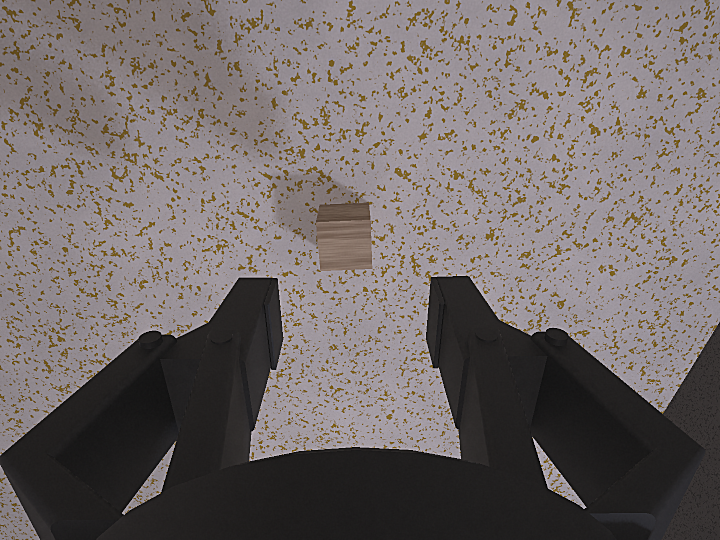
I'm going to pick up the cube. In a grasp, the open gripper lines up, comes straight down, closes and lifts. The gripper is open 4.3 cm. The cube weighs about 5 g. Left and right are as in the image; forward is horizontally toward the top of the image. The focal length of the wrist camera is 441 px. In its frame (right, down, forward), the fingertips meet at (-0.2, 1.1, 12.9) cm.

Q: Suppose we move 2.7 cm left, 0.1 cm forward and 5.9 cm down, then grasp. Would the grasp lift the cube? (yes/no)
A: no
